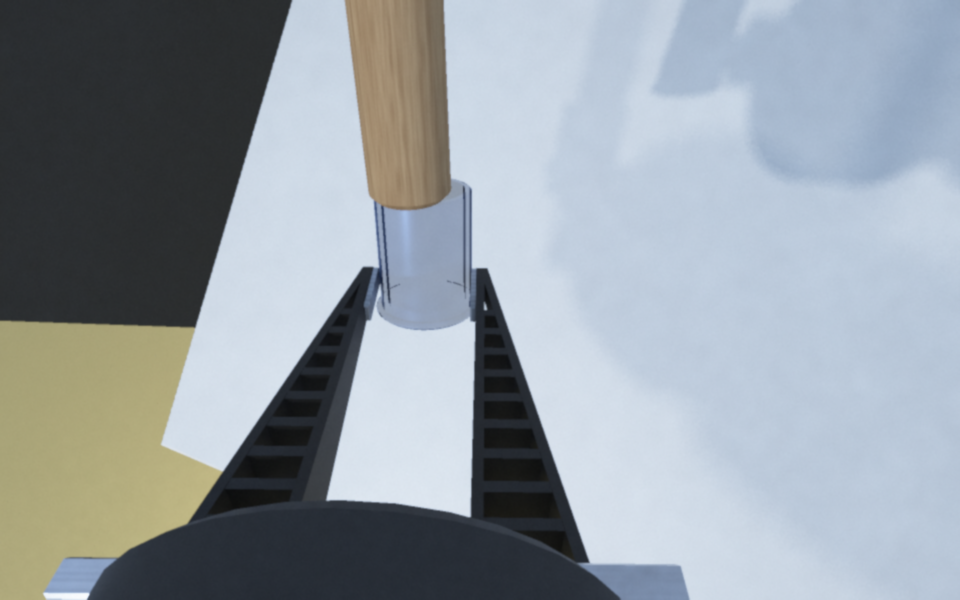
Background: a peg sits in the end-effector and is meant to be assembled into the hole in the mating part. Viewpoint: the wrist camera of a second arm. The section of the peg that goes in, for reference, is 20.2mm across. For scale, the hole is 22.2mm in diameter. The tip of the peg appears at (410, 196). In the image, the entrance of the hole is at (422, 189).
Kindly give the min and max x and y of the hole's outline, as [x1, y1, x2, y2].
[379, 177, 464, 202]
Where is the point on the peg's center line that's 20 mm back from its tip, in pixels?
(403, 114)
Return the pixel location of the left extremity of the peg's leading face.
(376, 198)
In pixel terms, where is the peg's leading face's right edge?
(444, 194)
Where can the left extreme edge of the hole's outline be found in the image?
(380, 190)
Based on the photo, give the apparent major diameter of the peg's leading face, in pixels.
68
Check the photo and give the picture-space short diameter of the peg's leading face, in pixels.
27
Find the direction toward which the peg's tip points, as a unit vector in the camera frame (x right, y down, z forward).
[0.01, 0.84, 0.55]
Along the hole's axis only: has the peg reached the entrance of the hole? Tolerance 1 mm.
Yes
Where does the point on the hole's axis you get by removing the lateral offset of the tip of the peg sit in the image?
(422, 185)
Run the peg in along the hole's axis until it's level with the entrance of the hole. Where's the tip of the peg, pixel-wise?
(410, 200)
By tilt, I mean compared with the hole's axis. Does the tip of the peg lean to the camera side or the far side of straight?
It leans to the far side, by 5°.
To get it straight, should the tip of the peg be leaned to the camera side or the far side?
Lean it 5° to the camera side.
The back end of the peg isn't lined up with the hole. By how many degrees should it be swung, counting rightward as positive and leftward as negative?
+2°
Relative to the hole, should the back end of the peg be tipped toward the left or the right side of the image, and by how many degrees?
Toward the right side, 2 degrees
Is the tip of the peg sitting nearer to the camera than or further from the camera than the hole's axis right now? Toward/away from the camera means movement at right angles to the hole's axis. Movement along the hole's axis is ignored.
Nearer
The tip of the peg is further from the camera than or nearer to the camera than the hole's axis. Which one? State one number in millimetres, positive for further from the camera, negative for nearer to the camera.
-8.8
